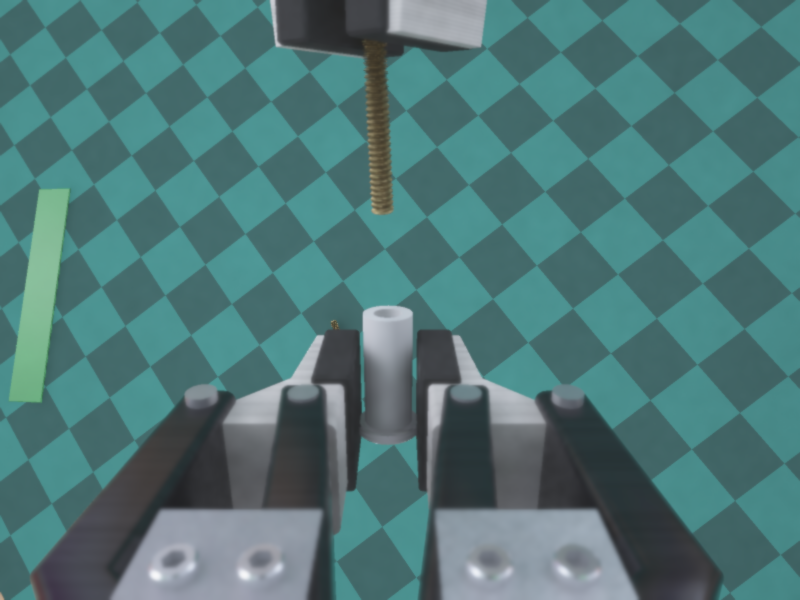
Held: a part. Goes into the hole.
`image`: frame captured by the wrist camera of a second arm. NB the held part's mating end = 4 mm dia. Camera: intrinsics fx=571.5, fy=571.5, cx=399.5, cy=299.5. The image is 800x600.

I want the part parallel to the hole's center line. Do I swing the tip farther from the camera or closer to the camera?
Closer

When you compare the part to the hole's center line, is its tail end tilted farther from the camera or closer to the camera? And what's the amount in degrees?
10° closer

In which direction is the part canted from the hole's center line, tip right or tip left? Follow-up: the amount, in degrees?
2° right

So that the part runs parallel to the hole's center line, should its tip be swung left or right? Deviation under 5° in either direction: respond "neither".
neither
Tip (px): (382, 211)
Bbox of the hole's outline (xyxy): [373, 308, 402, 317]
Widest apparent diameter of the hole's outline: 29 px
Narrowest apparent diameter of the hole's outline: 9 px
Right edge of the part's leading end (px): (393, 211)
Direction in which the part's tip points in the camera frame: [0.03, 0.89, 0.46]

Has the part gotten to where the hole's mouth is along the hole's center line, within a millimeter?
No
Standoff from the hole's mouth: 18.9 mm
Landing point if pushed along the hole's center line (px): (383, 314)
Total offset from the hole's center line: 1.2 mm
